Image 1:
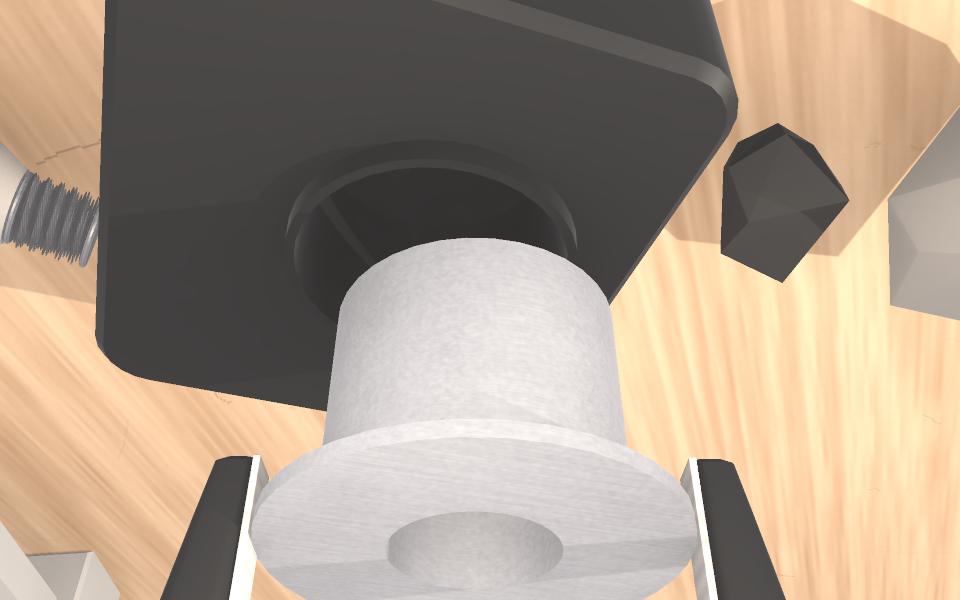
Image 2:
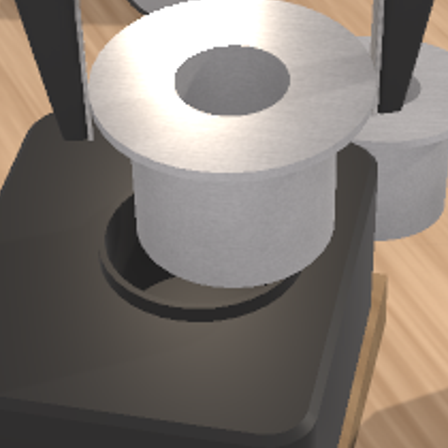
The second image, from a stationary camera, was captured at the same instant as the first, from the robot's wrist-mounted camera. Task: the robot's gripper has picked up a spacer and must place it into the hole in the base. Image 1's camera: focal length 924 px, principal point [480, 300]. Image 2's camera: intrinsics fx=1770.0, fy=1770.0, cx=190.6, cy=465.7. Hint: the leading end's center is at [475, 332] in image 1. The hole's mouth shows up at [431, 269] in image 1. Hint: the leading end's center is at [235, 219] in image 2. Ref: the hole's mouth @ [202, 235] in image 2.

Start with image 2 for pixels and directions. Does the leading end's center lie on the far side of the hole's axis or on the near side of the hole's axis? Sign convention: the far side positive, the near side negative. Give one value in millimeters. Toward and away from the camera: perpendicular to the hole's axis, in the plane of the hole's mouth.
-4
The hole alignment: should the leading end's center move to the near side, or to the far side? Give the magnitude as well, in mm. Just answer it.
4 mm to the far side
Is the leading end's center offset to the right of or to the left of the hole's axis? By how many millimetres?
6 mm right
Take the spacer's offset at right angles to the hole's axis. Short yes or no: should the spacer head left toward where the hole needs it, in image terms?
Yes
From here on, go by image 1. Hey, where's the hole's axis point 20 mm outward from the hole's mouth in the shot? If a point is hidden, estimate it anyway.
[425, 392]
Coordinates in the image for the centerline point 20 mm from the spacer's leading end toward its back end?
[474, 463]
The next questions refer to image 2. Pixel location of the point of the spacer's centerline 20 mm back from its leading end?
[233, 133]
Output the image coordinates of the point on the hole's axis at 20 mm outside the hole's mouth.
[198, 152]
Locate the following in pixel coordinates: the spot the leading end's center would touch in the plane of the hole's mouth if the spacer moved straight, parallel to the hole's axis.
[235, 248]
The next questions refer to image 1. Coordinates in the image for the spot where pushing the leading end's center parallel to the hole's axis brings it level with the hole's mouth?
[475, 291]
